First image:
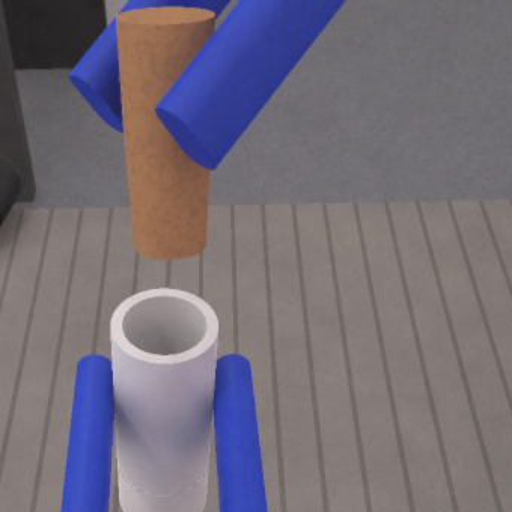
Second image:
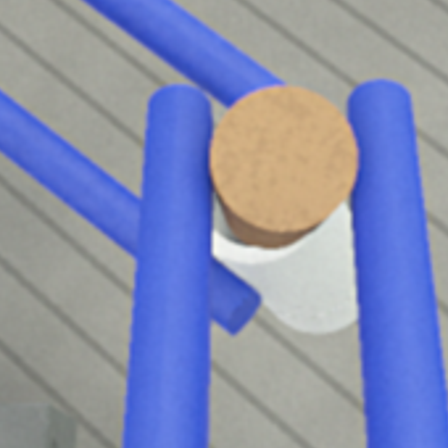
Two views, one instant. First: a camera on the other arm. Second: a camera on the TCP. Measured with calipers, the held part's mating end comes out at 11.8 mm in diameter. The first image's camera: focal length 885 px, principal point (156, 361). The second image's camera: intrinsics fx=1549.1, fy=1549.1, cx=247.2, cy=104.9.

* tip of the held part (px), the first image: (169, 244)
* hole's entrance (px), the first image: (164, 324)
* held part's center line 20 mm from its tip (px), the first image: (167, 104)
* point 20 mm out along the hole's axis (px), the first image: (165, 215)
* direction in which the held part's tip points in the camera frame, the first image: [0.03, 0.86, 0.51]
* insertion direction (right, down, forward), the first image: [0.00, 0.69, 0.72]
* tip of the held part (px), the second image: (270, 201)
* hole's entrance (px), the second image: (255, 193)
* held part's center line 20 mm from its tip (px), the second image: (278, 175)
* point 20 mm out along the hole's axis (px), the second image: (215, 140)
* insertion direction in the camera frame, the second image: [0.21, 0.31, 0.93]
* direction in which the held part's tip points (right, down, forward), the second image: [-0.02, 0.18, 0.98]
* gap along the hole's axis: 10.7 mm
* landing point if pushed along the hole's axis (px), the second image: (289, 225)
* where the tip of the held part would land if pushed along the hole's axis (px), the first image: (169, 299)

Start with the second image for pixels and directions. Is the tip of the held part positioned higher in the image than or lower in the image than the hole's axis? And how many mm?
4.0 mm lower

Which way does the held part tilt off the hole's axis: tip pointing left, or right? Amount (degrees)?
13° left

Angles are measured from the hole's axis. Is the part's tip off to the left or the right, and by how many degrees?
The left, 13°

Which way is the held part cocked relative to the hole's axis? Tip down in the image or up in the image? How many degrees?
9° up

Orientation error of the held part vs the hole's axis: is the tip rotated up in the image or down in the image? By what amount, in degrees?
9° up

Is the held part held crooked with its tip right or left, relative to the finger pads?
left

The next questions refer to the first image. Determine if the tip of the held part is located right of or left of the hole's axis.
right

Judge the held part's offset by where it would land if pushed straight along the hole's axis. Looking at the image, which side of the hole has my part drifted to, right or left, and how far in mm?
Right, 0.7 mm
